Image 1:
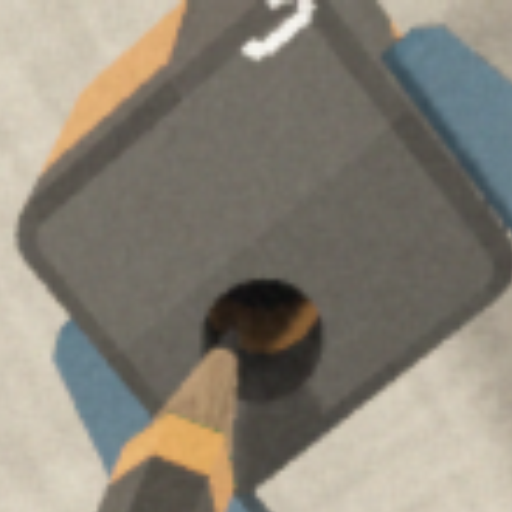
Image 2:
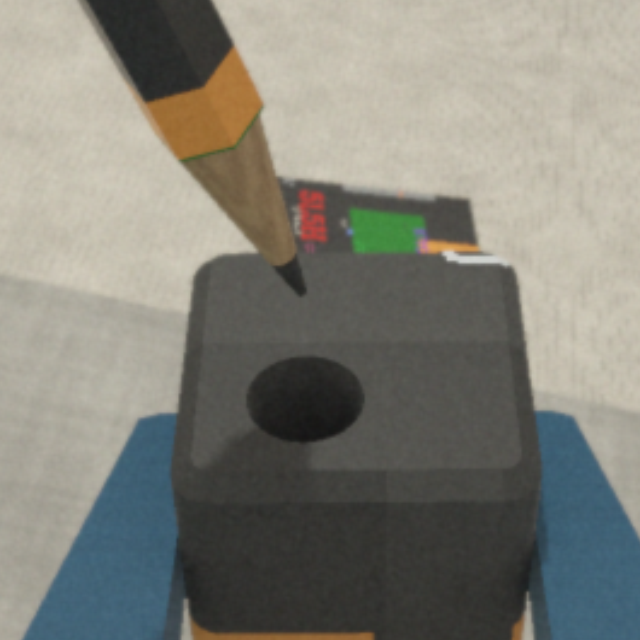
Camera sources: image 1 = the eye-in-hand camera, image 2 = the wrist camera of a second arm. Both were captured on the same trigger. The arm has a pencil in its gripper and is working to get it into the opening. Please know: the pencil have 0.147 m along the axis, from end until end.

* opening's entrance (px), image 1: (261, 341)
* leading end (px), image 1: (233, 333)
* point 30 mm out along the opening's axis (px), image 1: (257, 418)
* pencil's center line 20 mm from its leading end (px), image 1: (185, 451)
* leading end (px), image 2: (302, 292)
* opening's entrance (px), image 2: (305, 398)
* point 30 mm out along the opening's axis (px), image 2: (295, 137)
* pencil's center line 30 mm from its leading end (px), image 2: (170, 46)
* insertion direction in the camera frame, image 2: [0.00, 0.75, 0.66]
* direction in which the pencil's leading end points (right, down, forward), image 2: [0.30, 0.64, 0.70]
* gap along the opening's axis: 10.0 mm
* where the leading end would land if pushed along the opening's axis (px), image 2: (304, 370)
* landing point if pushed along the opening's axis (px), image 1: (235, 310)
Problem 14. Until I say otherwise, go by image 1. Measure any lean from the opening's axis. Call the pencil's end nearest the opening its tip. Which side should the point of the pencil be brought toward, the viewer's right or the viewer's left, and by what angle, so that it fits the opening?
The viewer's left, 9°
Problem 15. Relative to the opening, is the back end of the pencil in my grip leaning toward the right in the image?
No
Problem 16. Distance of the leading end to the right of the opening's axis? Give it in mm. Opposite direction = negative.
-2.5
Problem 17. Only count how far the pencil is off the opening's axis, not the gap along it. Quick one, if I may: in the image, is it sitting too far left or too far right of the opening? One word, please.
left
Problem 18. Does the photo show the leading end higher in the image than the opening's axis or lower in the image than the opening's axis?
higher
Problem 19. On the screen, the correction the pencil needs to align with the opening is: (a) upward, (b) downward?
(b) downward
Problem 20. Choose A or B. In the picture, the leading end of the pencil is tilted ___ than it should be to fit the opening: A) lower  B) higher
B
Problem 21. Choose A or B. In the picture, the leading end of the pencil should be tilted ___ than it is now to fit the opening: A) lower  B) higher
A
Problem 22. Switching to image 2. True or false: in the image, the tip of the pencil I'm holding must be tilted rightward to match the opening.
False
